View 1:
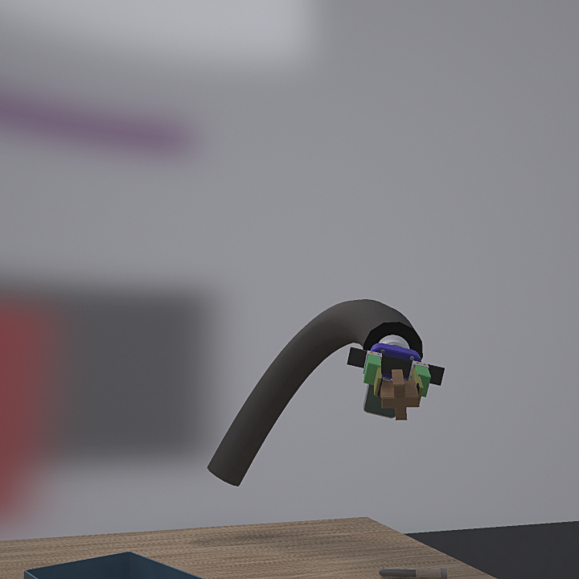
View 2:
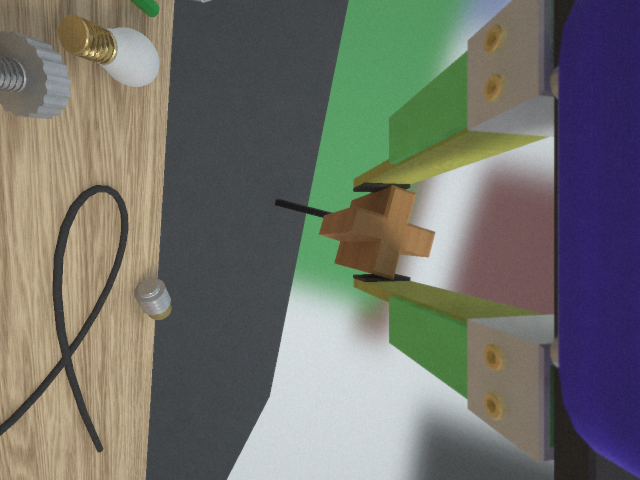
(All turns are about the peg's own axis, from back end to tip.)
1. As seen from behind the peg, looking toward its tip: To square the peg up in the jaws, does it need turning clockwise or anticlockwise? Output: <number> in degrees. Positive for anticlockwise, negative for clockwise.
16.0
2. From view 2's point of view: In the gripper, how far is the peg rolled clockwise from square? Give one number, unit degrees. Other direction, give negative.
16.0
